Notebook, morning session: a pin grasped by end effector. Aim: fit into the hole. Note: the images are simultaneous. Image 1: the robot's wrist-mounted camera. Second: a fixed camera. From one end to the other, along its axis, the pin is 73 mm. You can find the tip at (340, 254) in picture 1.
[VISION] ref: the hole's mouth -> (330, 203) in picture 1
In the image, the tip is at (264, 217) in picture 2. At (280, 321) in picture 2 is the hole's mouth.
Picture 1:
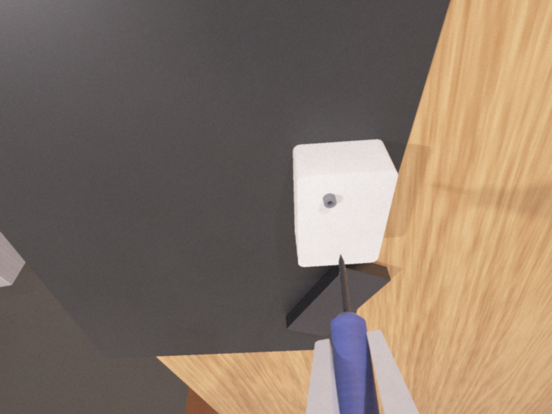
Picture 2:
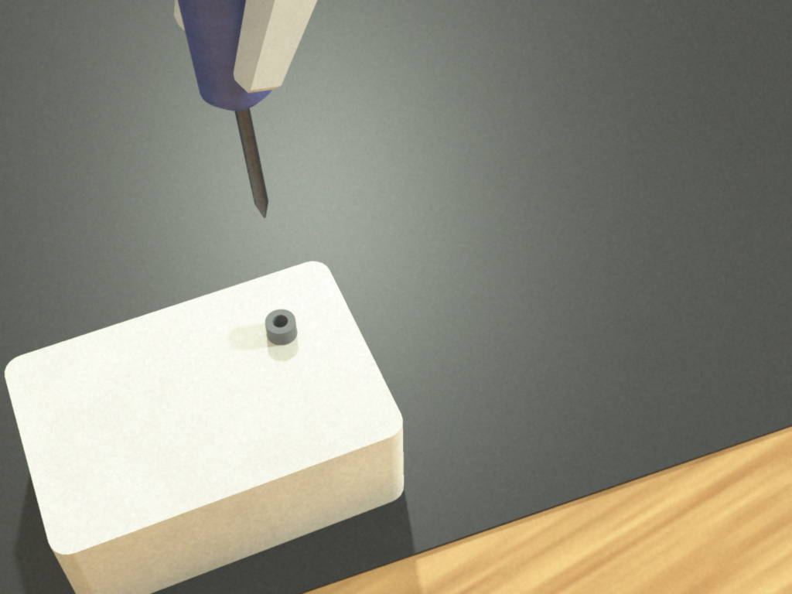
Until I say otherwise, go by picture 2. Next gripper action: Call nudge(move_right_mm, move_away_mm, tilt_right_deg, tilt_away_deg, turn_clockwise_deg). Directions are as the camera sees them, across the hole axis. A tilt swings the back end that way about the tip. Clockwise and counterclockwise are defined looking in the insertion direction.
nudge(0.0, -0.5, 2, -4, 0)

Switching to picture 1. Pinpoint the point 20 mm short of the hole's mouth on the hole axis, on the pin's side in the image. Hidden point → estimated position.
(338, 240)

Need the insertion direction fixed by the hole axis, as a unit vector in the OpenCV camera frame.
[-0.04, -0.69, 0.72]

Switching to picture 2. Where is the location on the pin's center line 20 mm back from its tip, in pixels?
(243, 118)

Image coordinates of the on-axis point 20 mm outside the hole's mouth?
(269, 246)

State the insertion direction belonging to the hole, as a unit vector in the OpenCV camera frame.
[0.01, 0.61, 0.79]

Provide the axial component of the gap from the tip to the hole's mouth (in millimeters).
26 mm

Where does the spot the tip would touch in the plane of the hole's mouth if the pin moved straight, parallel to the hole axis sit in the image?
(279, 319)

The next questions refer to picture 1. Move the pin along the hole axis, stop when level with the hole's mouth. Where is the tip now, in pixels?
(329, 203)
